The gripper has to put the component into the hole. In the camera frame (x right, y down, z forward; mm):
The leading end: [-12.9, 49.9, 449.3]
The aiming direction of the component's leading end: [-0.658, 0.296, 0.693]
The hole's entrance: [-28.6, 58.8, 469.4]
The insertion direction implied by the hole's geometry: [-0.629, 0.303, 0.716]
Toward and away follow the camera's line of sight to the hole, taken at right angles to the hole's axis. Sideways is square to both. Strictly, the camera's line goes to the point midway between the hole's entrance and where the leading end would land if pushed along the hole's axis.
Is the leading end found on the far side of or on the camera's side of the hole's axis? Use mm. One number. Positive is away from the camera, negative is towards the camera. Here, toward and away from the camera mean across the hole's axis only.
-1

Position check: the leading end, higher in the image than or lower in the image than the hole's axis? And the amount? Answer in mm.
Higher, 1 mm

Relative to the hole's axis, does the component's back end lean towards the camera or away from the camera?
Away

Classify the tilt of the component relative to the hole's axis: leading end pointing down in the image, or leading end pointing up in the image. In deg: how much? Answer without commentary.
Up, 1°
